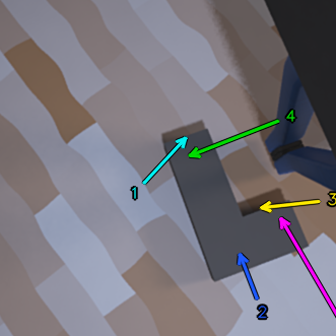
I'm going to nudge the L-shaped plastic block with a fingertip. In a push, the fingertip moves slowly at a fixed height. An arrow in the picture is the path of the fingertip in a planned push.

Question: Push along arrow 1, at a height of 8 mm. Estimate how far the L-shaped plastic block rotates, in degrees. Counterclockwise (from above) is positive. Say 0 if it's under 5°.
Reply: -21
